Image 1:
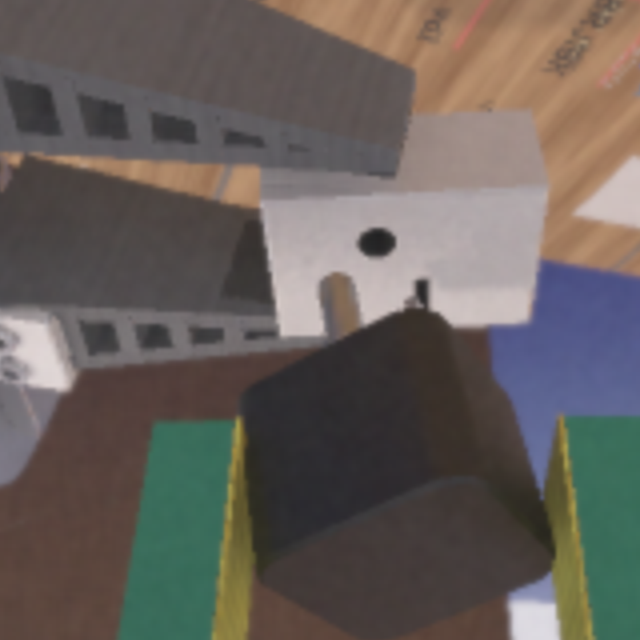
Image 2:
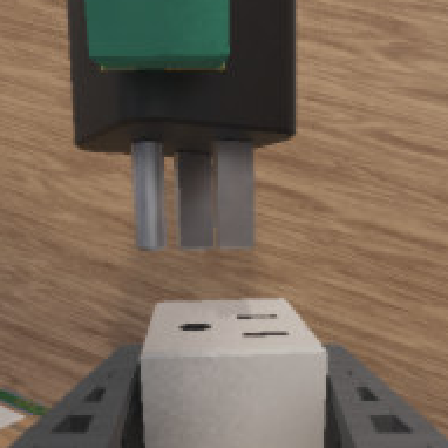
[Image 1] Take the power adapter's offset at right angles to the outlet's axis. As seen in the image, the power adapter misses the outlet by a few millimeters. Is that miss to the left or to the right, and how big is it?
To the left, 3 mm

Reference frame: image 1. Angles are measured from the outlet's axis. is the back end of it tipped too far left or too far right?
right

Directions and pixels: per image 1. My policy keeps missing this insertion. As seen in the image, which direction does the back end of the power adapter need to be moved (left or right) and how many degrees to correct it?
Left, 6.1 degrees

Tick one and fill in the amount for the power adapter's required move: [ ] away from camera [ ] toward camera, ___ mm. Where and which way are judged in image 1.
Away from camera, 7 mm

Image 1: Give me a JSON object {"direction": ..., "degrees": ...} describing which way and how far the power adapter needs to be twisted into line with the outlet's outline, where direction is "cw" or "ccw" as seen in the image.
{"direction": "cw", "degrees": 28.2}

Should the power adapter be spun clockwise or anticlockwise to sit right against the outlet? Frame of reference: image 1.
clockwise

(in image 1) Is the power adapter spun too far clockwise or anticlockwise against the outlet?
anticlockwise
